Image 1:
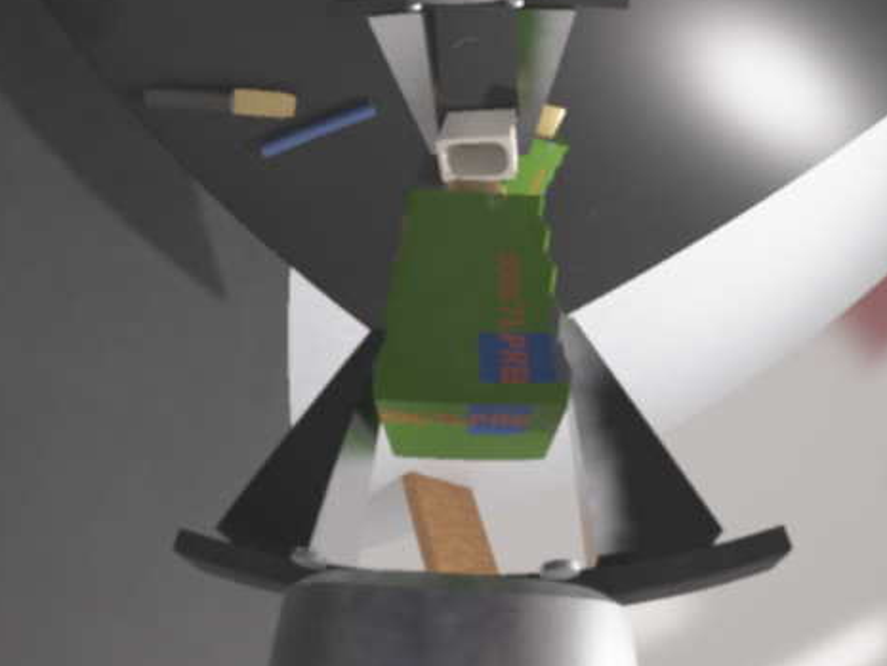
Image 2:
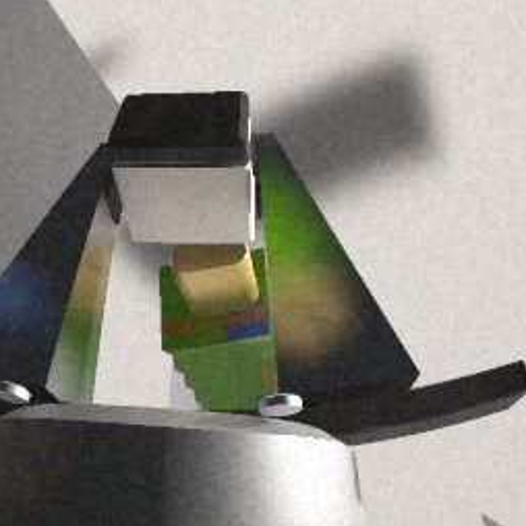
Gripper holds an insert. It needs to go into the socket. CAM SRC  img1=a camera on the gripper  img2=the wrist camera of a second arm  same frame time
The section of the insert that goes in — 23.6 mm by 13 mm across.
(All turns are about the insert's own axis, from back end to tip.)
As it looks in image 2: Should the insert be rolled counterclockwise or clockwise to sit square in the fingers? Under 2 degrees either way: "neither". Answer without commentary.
clockwise
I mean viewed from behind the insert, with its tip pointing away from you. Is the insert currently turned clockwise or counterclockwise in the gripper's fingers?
clockwise
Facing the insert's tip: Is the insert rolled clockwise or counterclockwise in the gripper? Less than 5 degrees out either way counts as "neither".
counterclockwise
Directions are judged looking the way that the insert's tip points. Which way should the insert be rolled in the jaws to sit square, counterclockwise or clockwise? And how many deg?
9 degrees counterclockwise
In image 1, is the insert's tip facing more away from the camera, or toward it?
away
